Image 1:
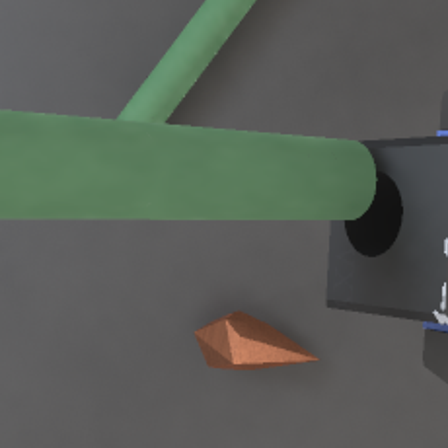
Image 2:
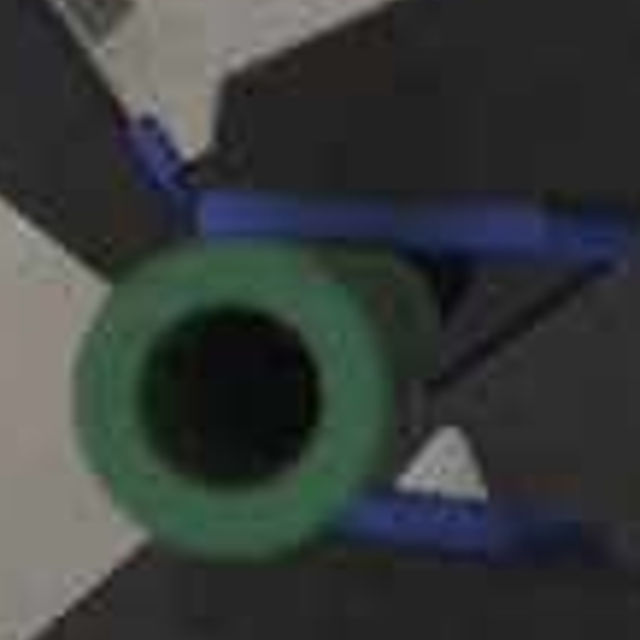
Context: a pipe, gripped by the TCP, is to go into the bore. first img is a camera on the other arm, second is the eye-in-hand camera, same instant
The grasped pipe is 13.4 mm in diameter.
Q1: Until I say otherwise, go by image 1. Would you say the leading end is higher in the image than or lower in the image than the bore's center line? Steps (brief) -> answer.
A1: Leading end at (349, 180), bore at (372, 213)
Gap along the axis ≈ 2.8 mm
Pushed straight in, it lands at (361, 181)
Its miss has a component of 30.9 px toward the top of the picture
Scale that way ≈ 5.94 px/mm
Offset = 30.9 / 5.94 = 5.2 mm
=> Higher

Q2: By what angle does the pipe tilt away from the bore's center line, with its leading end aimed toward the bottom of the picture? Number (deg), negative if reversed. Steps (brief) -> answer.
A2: Leading end at (349, 180)
50 mm back along its center line: (55, 166)
If it were straight, that would be at (56, 145)
The difference has a component of 21.4 px toward the bottom of the picture
At about 7.79 px/mm, that's 21.4 / 7.79 = 2.7 mm
Its rear end leans asin(2.7 / 50) = 3° that way, so its leading end points toward the top of the picture
=> -3

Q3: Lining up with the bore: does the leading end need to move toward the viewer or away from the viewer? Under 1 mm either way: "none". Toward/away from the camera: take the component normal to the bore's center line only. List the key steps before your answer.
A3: Leading end at (349, 180), bore at (372, 213)
Gap along the axis ≈ 2.8 mm
Pushed straight in, it lands at (361, 181)
Its miss has a component of 13.9 px away from the viewer
Scale that way ≈ 3.98 px/mm
Offset = 13.9 / 3.98 = 3.5 mm
=> Toward

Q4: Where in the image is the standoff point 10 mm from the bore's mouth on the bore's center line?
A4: (326, 210)

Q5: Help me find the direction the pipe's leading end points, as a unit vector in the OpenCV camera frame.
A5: [0.72, -0.02, 0.70]

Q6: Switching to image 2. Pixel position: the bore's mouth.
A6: (396, 260)

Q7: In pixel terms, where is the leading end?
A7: (367, 323)

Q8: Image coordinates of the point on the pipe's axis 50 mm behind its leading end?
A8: (338, 339)

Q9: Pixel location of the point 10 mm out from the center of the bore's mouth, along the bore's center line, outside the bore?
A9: (387, 263)

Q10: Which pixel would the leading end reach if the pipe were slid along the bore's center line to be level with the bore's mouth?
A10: (369, 322)

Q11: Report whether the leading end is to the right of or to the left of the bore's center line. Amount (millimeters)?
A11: Left, 2.4 mm
